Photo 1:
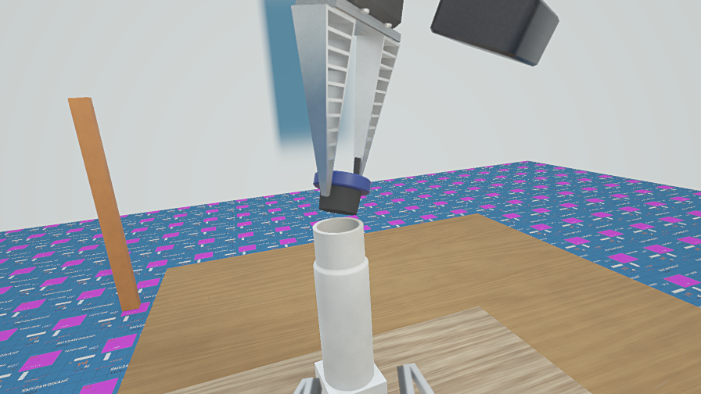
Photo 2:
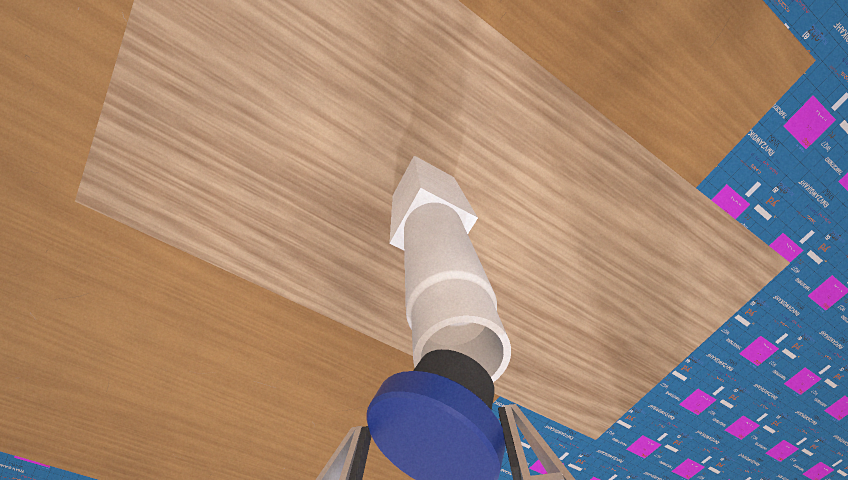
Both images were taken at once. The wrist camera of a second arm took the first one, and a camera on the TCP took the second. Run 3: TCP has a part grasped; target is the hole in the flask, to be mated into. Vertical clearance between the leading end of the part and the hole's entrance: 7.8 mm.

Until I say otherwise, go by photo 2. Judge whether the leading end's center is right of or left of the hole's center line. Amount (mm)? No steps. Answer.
3.9 mm left
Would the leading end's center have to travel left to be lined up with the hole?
no
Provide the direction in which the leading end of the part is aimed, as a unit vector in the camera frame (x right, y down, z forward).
[0.38, -0.44, 0.81]
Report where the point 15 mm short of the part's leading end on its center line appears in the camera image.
[438, 420]
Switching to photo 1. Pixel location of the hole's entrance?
[337, 225]
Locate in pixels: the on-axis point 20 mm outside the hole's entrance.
[335, 195]
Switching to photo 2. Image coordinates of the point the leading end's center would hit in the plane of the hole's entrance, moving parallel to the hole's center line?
[451, 362]
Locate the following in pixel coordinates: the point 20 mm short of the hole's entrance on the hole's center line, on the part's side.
[473, 405]
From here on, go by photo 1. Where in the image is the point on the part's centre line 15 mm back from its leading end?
[341, 189]
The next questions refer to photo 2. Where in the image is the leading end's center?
[455, 380]
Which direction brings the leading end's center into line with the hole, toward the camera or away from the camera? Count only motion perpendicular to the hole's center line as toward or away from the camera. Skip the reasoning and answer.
toward
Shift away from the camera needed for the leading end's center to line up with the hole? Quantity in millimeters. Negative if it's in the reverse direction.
-1.7
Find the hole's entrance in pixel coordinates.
[462, 356]
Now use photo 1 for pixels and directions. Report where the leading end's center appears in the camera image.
[337, 211]
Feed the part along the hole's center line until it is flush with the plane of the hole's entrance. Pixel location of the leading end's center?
[338, 223]
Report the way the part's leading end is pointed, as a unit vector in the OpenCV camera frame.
[-0.15, 0.98, -0.15]
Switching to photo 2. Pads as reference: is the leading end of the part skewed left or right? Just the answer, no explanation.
right
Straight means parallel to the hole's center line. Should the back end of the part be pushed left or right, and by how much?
Right, 27°
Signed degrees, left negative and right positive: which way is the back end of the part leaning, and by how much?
-27°
